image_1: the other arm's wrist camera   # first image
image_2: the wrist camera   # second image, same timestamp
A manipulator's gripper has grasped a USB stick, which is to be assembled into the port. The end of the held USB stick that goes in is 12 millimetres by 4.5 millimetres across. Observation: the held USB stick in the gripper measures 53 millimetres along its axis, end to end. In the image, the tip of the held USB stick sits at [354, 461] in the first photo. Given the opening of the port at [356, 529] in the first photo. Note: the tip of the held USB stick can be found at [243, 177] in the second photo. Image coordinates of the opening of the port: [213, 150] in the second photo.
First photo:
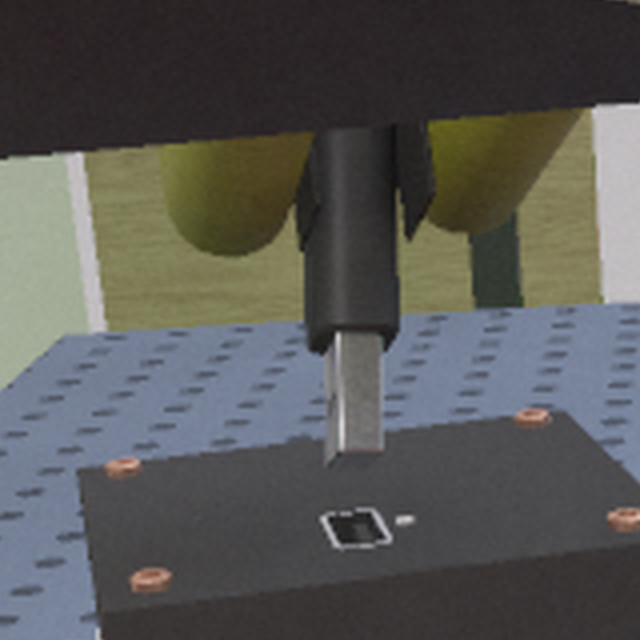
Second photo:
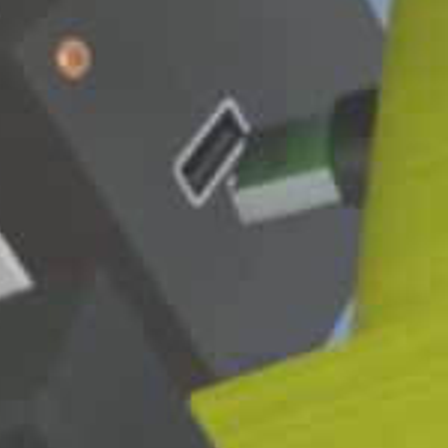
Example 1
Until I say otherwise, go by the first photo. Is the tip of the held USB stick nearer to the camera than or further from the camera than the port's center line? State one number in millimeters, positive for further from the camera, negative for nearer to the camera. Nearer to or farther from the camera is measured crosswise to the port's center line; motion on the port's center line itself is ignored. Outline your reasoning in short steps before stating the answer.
The first photo: tip at [354, 461], port at [356, 529]
The second photo: tip at [243, 177], port at [213, 150]
Let g be the gap along the axis, d the offset away from the first photo's camera, and s the offset to the right in the first photo
s ≈ 0.5 mm
In the first photo it looks 6.9 mm out along the axis: 0.96 g + 0.27 d = 6.9
In the second photo it looks 3.5 mm across the axis (down is positive): -0.47 d + 0.88 s = 3.5
Solving: g = 9.0 mm, d = -6.5 mm
Answer: -6.5
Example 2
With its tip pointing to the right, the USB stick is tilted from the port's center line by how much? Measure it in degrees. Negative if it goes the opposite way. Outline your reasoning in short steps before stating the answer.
Tip at [354, 461]
30 mm back along its center line: [349, 167]
If it were straight, that would be at [324, 160]
The difference has a component of 24.0 px to the right
At about 10.02 px/mm, that's 24.0 / 10.02 = 2.4 mm
Its back end leans asin(2.4 / 30) = 5° that way, so its tip points to the left
Answer: -5
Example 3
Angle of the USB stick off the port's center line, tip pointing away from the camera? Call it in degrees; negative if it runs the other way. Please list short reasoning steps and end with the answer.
If it were straight, the USB stick would be seen about 76° from end-on
It's seen about 98° from end-on
Its back end leans 98 - 76 = 22° further from the camera, so its tip points nearer to the camera
Answer: -22
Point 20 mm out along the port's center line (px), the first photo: [337, 341]
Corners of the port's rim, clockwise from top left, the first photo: [325, 516], [370, 511], [388, 541], [340, 547]
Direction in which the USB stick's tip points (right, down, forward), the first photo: [0.02, 1.00, 0.01]
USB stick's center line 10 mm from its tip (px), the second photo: [325, 156]
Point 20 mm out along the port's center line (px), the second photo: [344, 132]
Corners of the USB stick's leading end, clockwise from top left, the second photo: [244, 131], [257, 162], [242, 226], [228, 194]
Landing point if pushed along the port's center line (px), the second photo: [185, 185]
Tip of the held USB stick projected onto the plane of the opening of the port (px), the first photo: [362, 545]
